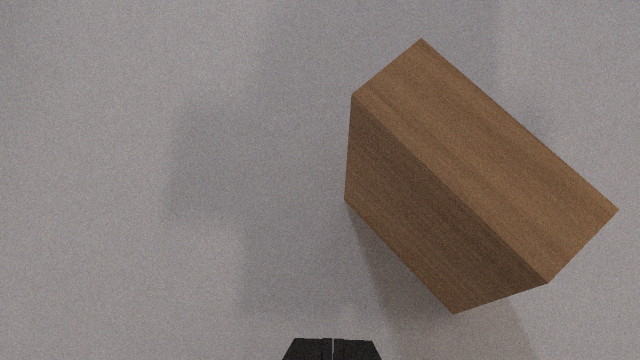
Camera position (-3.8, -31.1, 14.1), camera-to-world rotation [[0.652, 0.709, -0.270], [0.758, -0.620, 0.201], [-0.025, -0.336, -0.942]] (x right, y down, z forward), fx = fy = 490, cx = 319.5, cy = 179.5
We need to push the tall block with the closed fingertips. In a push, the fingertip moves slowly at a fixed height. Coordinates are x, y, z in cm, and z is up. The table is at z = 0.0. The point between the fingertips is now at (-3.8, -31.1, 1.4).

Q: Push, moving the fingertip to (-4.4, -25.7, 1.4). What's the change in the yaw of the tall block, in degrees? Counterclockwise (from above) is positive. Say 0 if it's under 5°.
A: 49
